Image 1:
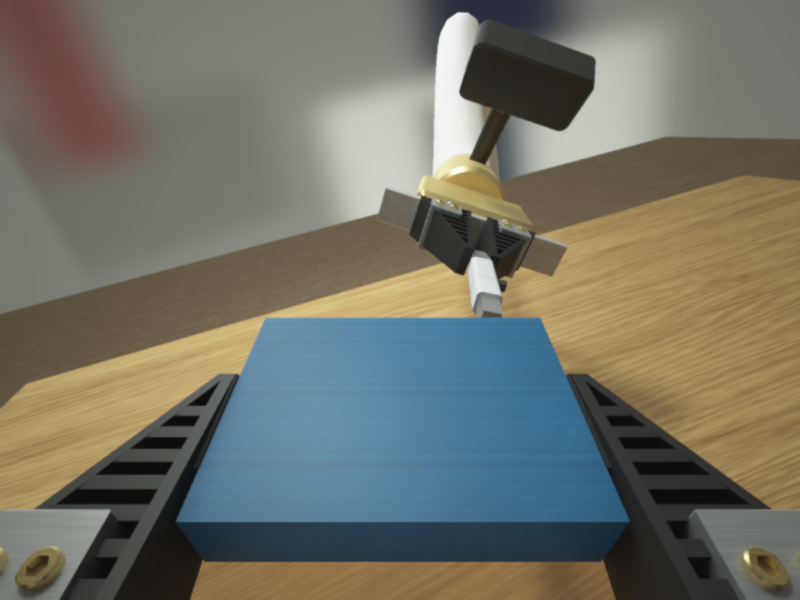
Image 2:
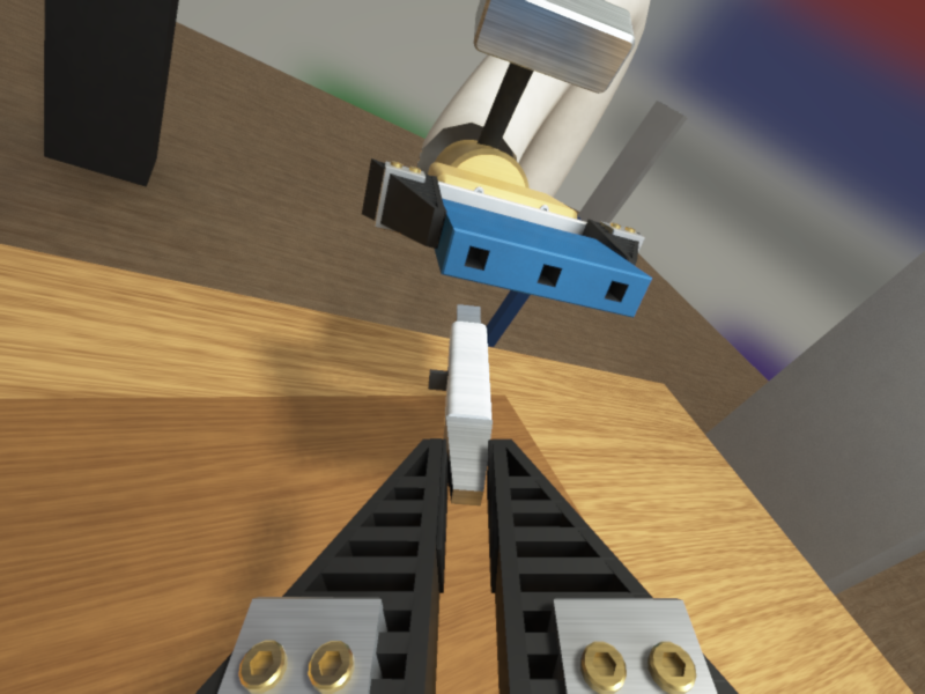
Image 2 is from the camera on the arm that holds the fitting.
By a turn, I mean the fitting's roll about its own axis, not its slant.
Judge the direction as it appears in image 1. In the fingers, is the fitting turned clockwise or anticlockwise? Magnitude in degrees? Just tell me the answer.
Anticlockwise, 7.0°
